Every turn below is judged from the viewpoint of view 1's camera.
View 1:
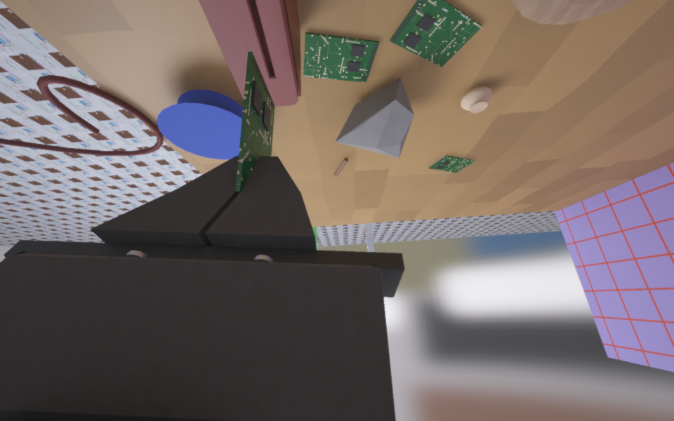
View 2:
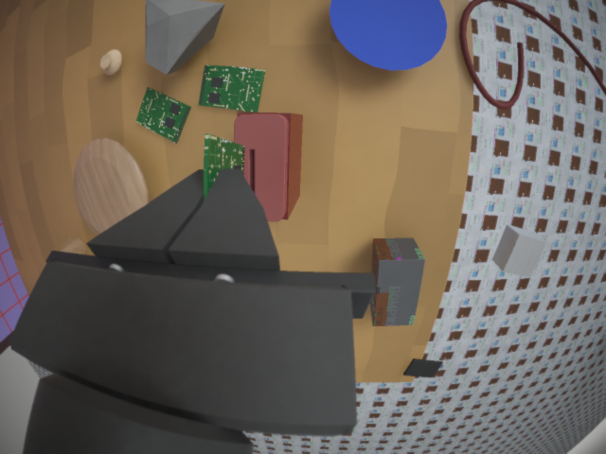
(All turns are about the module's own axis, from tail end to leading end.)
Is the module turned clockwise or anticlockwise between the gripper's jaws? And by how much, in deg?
clockwise, 1 deg
